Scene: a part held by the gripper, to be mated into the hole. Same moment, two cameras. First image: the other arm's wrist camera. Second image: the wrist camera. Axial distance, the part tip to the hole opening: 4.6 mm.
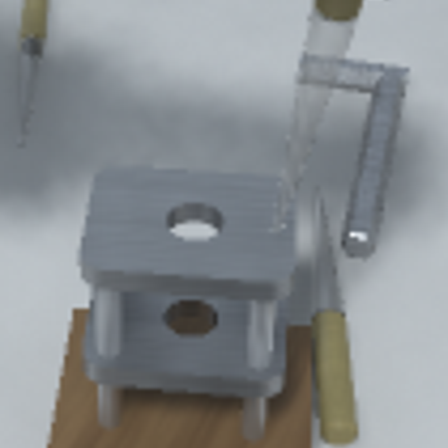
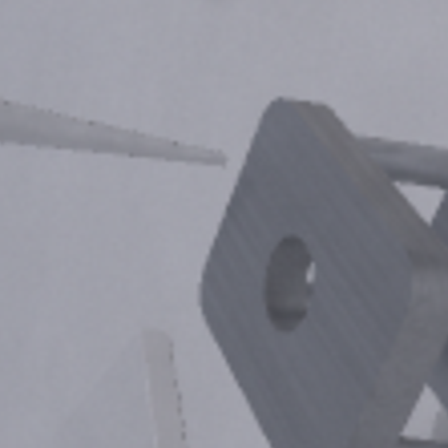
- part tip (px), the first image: (275, 231)
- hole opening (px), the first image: (195, 220)
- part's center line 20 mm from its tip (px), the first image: (298, 147)
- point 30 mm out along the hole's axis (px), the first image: (199, 97)
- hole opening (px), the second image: (288, 283)
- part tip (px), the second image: (224, 160)
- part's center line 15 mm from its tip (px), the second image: (102, 138)
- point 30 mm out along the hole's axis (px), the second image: (35, 248)
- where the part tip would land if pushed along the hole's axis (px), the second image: (260, 165)
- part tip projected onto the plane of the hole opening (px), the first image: (274, 249)
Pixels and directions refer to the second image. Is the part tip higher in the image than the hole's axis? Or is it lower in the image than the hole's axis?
higher
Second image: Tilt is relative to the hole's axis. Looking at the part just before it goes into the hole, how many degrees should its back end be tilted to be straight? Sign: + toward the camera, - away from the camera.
+8°
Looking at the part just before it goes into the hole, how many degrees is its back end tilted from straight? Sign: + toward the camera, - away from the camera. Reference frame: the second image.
-8°
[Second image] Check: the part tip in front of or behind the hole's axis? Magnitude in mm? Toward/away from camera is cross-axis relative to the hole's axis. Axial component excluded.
10.4 mm behind
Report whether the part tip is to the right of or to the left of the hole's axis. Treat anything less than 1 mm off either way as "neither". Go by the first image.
right
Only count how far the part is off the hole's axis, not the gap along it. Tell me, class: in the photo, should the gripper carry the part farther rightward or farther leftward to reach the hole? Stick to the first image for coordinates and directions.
It should carry it farther leftward.
